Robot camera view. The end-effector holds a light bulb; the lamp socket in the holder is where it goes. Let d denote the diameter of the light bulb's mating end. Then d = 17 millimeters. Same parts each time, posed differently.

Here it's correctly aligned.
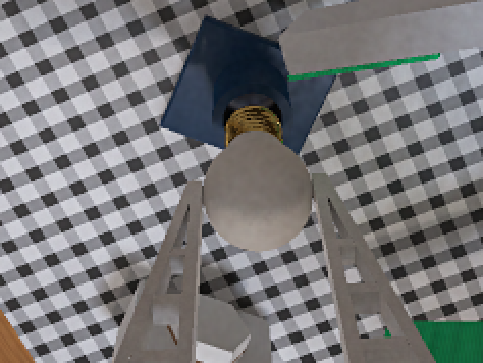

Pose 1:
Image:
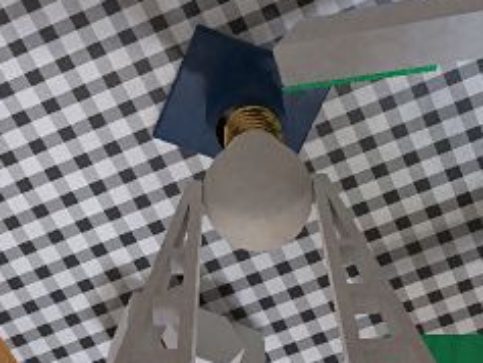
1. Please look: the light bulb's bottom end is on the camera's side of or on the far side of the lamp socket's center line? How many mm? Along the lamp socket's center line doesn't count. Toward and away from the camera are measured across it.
Camera's side, 1.2 mm
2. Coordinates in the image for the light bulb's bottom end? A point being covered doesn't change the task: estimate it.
(252, 129)
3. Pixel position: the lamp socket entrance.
(246, 131)

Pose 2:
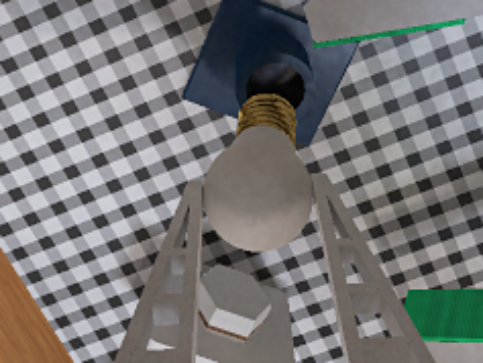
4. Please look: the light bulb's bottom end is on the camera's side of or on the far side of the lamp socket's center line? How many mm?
Far side, 2.3 mm
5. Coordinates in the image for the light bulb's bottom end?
(268, 115)
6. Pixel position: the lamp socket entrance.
(275, 90)

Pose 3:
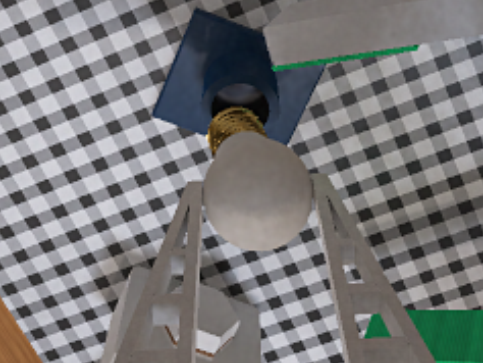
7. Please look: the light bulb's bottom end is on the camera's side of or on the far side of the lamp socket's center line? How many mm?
Far side, 1.1 mm
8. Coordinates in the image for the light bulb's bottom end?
(234, 131)
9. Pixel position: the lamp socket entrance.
(240, 110)

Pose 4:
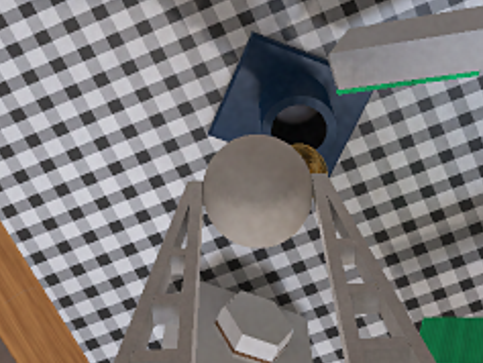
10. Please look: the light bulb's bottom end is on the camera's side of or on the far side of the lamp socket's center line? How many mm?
Camera's side, 0.4 mm
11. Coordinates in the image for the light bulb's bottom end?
(301, 172)
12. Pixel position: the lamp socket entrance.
(299, 130)
